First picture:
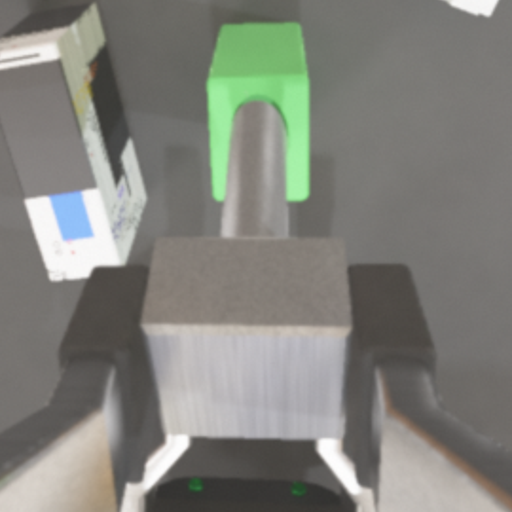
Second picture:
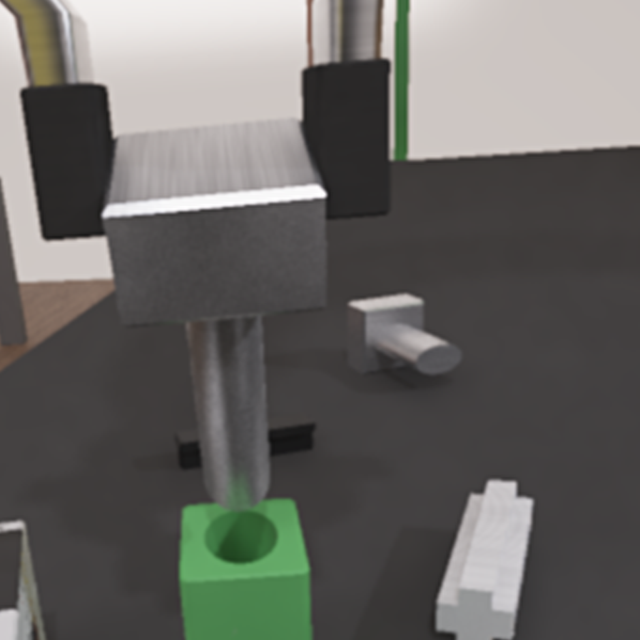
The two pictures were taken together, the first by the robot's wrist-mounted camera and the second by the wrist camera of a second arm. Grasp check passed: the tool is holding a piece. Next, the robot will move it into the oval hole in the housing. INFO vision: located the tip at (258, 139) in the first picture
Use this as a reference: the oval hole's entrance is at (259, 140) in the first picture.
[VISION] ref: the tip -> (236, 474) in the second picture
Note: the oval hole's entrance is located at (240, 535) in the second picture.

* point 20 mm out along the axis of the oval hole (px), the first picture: (257, 178)
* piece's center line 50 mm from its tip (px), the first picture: (251, 331)
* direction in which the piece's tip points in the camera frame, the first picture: [0.06, -0.62, 0.78]
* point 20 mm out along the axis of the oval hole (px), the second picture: (234, 438)
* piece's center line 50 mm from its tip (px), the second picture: (215, 227)
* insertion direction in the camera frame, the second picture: [0.07, 0.90, 0.42]
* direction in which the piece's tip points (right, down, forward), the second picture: [0.08, 0.75, 0.66]
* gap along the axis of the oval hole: 1.1 cm
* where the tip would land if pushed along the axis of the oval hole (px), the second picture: (240, 524)
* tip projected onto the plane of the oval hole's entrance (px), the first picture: (258, 121)
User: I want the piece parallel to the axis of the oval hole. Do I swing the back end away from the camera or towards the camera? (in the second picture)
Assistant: away
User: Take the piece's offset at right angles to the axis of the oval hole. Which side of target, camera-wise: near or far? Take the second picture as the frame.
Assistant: Far.
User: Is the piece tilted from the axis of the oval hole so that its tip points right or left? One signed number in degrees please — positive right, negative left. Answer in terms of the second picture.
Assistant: 1
